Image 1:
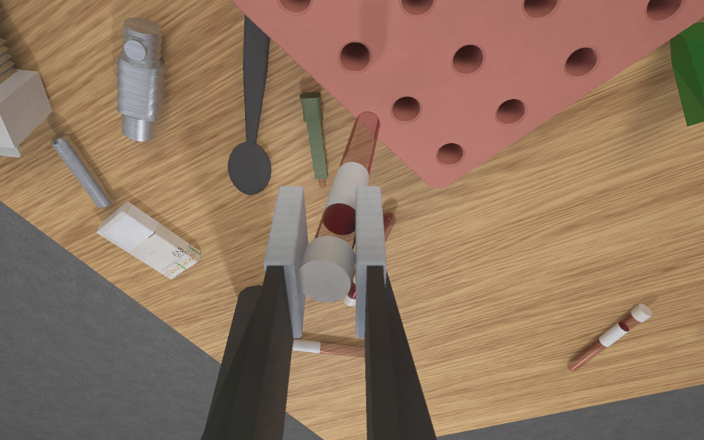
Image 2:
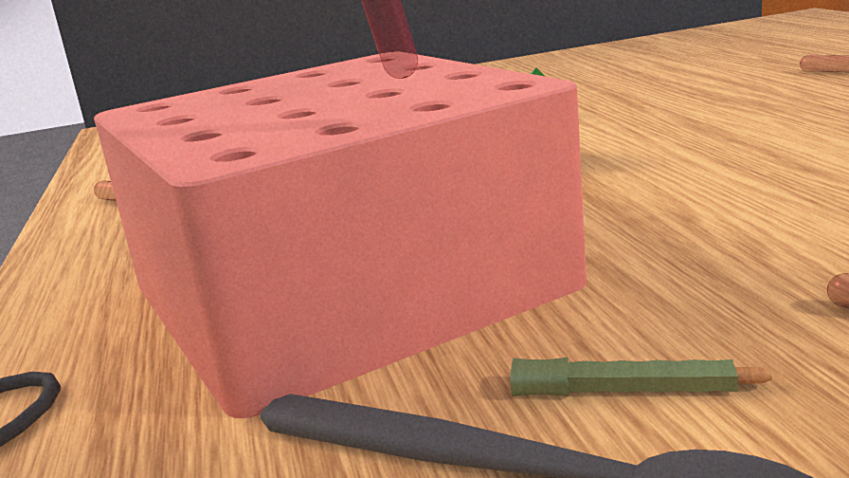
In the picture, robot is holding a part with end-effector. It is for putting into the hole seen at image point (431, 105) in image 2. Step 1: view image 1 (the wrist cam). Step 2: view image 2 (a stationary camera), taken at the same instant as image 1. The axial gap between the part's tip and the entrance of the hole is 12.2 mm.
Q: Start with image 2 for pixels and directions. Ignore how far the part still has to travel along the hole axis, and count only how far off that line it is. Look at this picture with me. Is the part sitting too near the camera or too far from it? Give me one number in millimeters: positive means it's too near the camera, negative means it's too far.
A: +14.7 mm
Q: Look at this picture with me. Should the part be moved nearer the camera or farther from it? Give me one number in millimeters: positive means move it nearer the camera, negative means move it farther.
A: -14.7 mm
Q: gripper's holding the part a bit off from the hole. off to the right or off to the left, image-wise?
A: to the left
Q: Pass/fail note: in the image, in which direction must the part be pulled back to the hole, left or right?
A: Right
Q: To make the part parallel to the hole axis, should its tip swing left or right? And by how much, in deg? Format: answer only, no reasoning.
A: left, 11°
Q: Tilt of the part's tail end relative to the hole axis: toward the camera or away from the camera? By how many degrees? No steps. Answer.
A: toward, 4°
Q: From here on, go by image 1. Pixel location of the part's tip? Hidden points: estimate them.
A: (368, 120)
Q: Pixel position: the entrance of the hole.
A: (406, 110)
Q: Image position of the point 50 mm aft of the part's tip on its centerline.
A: (352, 178)
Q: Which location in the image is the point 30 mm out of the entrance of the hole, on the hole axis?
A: (411, 150)
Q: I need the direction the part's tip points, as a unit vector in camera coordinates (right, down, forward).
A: [0.13, -0.54, 0.83]
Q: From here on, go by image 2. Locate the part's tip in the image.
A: (405, 77)
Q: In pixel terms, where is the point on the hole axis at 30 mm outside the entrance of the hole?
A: (419, 3)
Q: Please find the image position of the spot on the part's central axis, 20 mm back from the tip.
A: (383, 7)
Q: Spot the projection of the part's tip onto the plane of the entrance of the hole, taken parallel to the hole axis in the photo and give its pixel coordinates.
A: (410, 119)
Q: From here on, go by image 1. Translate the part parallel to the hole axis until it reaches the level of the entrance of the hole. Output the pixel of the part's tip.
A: (368, 105)
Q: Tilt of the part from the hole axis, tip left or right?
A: right
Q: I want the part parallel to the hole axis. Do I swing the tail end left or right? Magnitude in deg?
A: right, 5°
